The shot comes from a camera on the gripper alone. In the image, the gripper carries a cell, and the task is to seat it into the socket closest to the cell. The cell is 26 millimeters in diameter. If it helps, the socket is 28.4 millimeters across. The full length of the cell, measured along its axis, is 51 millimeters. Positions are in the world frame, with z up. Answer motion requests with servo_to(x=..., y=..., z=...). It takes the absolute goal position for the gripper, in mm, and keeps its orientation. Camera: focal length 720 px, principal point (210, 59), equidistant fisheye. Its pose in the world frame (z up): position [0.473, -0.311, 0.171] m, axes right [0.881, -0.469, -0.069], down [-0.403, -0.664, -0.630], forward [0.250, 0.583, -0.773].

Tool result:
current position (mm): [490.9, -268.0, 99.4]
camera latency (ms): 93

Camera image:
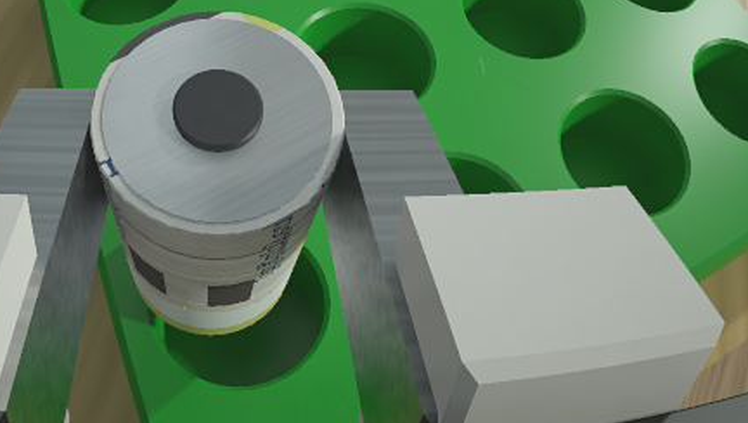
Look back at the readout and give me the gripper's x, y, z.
[490.9, -268.0, 99.4]
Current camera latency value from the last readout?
93 ms
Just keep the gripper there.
servo_to(x=490.9, y=-268.0, z=99.4)
